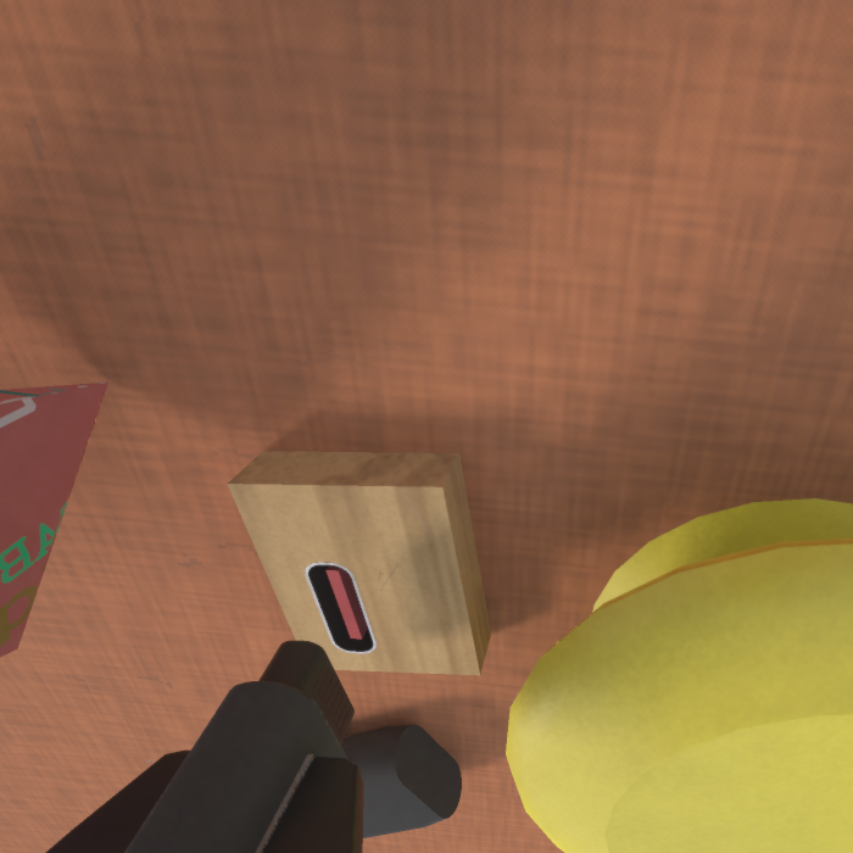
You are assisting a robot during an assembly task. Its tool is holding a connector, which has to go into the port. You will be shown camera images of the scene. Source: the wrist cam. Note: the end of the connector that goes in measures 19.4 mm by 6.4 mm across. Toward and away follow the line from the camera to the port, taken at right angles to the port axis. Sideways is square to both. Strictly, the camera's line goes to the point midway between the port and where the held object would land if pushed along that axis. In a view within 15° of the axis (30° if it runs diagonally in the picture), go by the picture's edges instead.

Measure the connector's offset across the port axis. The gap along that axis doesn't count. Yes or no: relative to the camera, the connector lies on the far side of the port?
Yes
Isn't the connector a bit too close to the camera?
No
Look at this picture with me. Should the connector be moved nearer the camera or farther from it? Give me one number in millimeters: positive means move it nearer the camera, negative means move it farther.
+3 mm
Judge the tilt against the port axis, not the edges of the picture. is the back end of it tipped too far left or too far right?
right
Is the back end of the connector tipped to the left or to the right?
right
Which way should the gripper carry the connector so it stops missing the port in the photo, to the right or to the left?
It should carry it to the left.
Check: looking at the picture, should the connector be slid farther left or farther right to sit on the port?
Farther left
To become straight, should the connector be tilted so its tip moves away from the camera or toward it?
It should be tilted so its tip moves away from the camera.
